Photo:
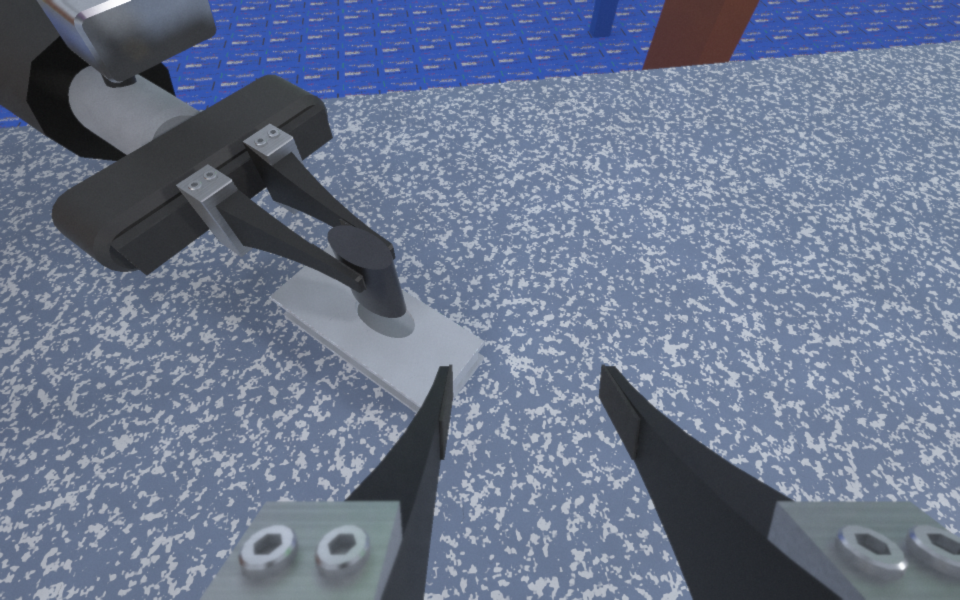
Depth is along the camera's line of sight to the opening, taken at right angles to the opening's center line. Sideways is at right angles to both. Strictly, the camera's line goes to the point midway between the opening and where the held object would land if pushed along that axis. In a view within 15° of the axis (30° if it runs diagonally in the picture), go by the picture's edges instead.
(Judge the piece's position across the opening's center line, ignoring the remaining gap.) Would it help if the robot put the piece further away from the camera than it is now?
No
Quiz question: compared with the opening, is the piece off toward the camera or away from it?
Away from it
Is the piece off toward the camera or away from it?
away
